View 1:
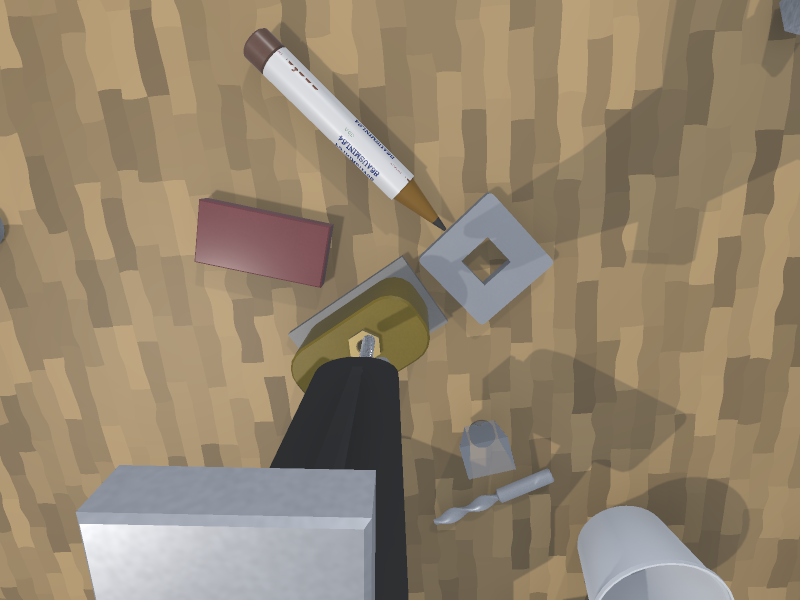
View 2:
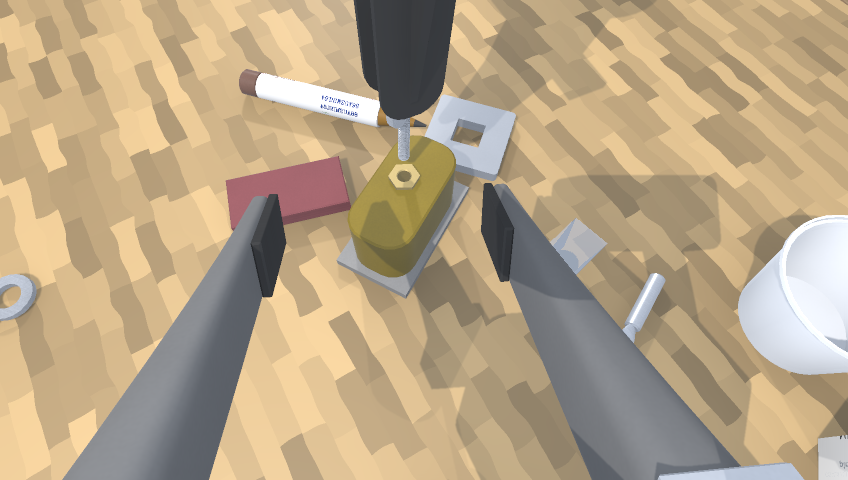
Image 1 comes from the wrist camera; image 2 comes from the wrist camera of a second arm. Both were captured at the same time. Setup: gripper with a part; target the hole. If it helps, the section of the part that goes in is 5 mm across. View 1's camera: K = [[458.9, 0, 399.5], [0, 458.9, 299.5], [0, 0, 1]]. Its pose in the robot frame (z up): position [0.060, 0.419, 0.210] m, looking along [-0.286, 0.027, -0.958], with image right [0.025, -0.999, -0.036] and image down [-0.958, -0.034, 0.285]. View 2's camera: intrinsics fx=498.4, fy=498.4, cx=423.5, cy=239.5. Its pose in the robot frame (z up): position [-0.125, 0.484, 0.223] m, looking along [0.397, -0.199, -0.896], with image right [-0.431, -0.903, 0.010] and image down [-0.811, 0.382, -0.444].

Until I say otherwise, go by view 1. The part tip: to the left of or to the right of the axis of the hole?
right

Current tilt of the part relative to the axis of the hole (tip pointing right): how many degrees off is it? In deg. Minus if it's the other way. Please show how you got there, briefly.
Tip at (368, 340)
10 mm back along its center line: (367, 350)
If it were straight, that would be at (366, 350)
The difference has a component of 0.9 px right
At about 2.73 px/mm, that's 0.9 / 2.73 = 0.3 mm
Its tail end leans asin(0.3 / 10) = 2° that way, so its tip points left
So: -2

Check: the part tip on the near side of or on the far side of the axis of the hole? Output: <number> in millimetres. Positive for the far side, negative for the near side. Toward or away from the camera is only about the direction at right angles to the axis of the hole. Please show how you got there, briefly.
View 1: tip at (368, 340), hole at (364, 346)
View 2: tip at (403, 156), hole at (404, 175)
Let g be the gap along the axis, d the offset away from view 1's camera, and s the offset to the right in view 1
s ≈ 1.0 mm
In view 1 it looks -2.9 mm out along the axis: 0.4 g + 0.92 d - 0.01 s = -2.9
In view 2 it looks 8.2 mm out along the axis: 0.56 g - 0.82 d + 0.12 s = 8.2
Solving: g = 6.0 mm, d = -5.8 mm
So: -5.8
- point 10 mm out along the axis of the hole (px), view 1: (361, 356)
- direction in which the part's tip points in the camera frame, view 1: [0.00, -0.29, 0.96]
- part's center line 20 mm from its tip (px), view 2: (403, 126)
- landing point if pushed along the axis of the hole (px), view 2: (404, 164)
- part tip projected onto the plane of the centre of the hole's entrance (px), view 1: (370, 334)

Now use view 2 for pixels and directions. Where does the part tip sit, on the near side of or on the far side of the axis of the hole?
far side
